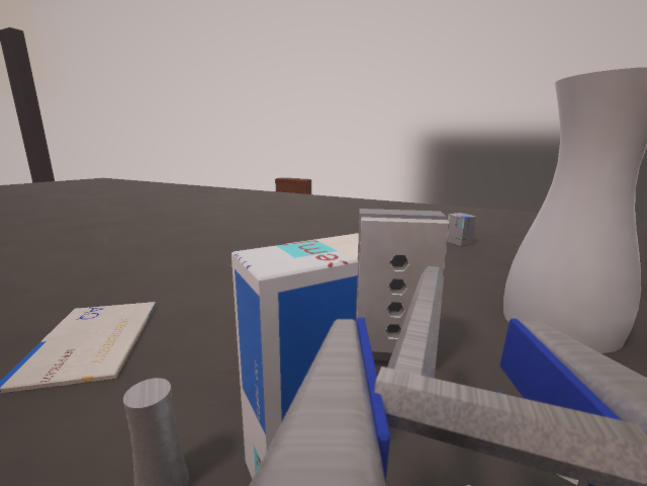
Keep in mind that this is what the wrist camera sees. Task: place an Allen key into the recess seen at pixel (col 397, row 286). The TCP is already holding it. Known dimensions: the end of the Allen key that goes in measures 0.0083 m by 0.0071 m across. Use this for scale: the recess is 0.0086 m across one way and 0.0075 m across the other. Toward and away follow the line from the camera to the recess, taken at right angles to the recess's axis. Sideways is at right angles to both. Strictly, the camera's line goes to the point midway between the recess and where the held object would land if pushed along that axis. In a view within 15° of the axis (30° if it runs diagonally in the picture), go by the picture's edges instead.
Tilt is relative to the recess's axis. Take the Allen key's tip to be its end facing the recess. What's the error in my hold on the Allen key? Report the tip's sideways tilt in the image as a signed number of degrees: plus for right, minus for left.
11°
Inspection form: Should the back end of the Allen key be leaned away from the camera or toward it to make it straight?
The back end should be leaned 12° away from the camera.
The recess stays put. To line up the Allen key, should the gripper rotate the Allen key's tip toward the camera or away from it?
Rotate the tip 12° toward the camera.
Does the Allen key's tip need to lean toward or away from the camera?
It needs to lean toward the camera.
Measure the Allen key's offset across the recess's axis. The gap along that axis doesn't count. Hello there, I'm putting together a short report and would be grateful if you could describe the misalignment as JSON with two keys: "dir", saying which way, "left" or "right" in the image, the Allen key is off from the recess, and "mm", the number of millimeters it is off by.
{"dir": "right", "mm": 15}
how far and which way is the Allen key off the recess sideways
15 mm right
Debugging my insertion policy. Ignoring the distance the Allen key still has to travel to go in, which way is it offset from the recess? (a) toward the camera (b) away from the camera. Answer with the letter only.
a
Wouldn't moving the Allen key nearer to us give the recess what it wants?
No
